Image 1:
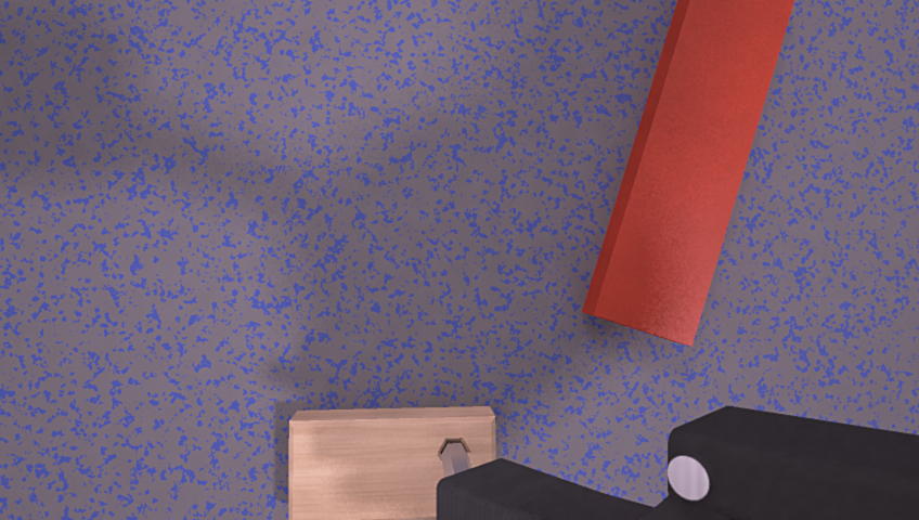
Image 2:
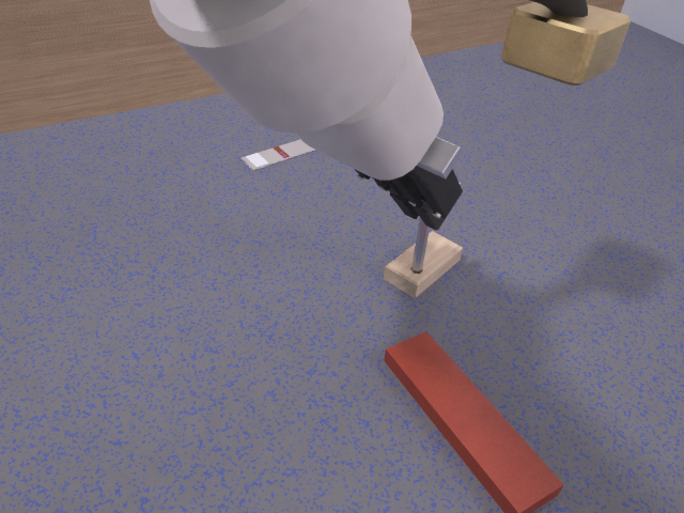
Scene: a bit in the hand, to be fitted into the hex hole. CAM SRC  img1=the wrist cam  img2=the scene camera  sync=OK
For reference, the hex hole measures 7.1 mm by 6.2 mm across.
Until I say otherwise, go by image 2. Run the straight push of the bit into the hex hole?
Yes. It's lined up and straight, so push it straight in.
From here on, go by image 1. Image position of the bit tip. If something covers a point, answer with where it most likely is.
[454, 454]
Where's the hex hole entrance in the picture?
[454, 453]
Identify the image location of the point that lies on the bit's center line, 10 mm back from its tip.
[457, 468]
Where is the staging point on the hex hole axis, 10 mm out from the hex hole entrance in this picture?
[457, 466]
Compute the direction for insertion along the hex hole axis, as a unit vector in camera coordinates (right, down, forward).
[-0.09, 0.02, 1.00]
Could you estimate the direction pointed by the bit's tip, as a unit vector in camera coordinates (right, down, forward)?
[-0.09, 0.02, 1.00]
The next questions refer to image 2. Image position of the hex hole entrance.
[416, 269]
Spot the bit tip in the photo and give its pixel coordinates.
[416, 268]
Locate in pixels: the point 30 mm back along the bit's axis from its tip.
[423, 231]
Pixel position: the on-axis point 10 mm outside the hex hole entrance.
[418, 257]
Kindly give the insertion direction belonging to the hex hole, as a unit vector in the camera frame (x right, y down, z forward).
[-0.05, 0.75, 0.66]
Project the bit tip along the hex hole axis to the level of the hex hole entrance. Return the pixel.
[416, 269]
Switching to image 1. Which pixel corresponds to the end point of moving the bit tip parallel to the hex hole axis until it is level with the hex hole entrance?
[454, 453]
